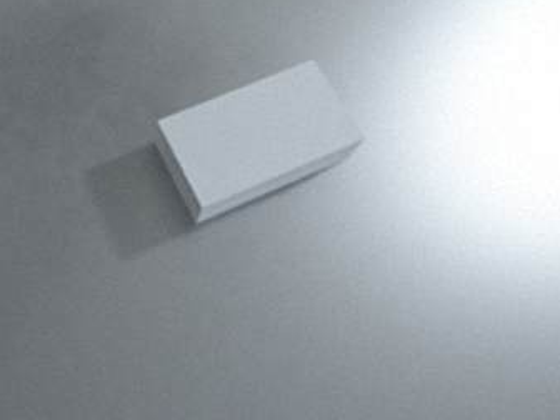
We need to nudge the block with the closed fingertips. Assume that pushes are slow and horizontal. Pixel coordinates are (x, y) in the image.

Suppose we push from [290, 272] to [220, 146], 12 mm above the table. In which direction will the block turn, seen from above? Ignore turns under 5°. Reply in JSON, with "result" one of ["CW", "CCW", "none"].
{"result": "CW"}
